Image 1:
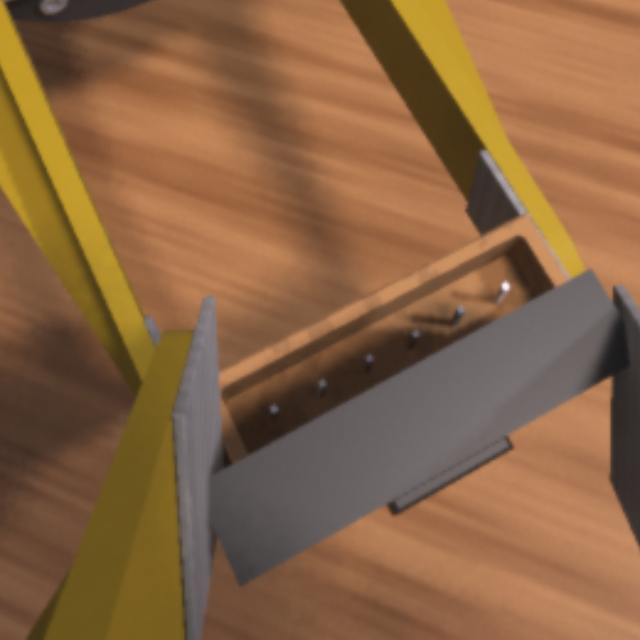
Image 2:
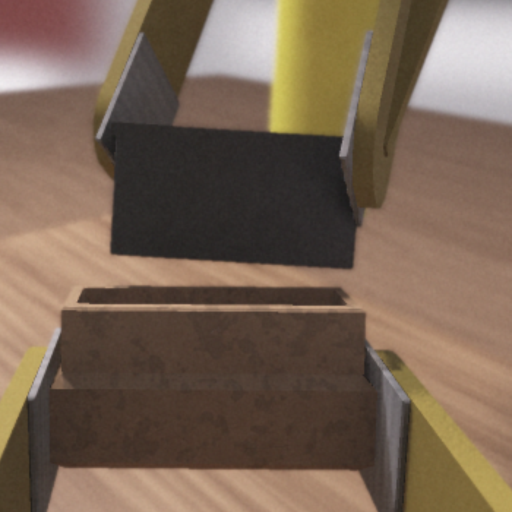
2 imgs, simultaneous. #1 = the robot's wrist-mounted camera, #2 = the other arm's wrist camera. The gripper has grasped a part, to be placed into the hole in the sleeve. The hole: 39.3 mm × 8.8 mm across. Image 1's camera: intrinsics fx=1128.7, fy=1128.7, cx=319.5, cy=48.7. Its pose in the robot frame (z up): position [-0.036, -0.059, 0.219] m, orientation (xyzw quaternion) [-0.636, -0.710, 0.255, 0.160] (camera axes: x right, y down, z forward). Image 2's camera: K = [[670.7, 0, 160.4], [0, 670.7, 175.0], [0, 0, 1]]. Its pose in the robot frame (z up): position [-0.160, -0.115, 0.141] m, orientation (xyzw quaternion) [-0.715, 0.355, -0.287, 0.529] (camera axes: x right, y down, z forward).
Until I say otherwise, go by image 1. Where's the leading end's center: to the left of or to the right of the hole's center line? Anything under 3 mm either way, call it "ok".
ok
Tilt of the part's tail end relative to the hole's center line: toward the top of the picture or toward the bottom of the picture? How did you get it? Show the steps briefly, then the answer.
Leading end at (410, 437)
20 mm back along its center line: (423, 420)
If it were straight, that would be at (429, 406)
The difference has a component of 14.5 px toward the bottom of the picture
At about 11.67 px/mm, that's 14.5 / 11.67 = 1.2 mm
Its tail end leans asin(1.2 / 20) = 3° that way, so its leading end points toward the top of the picture
So: down
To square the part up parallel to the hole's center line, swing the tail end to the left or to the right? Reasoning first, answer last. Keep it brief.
Leading end at (410, 437)
20 mm back along its center line: (423, 420)
If it were straight, that would be at (429, 406)
The difference has a component of 7.0 px to the left
At about 11.21 px/mm, that's 7.0 / 11.21 = 0.6 mm
Its tail end leans asin(0.6 / 20) = 2° that way, so its leading end points to the right
So: right
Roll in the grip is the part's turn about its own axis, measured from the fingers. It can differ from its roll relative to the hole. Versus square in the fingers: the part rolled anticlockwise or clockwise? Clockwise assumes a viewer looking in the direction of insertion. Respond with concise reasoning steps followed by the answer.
Across its leading end, its midline runs from (391, 399) to (430, 475)
Square in the fingers, that would run from (408, 395) to (413, 480)
So it's rolled about 26° anticlockwise
So: anticlockwise
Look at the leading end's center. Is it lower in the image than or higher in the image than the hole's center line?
lower
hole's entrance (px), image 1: (393, 343)
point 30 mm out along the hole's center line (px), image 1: (417, 271)
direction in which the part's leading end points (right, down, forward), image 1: [0.02, 0.39, 0.92]
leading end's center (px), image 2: (229, 258)
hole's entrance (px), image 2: (210, 296)
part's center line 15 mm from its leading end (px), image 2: (235, 167)
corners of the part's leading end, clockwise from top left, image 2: (112, 246), (340, 260), (354, 270), (108, 255)
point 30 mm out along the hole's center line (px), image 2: (212, 95)
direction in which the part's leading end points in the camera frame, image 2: [-0.06, 1.00, 0.06]
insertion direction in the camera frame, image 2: [0.00, 1.00, 0.10]
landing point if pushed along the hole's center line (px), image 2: (228, 279)
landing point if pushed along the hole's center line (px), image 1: (407, 441)
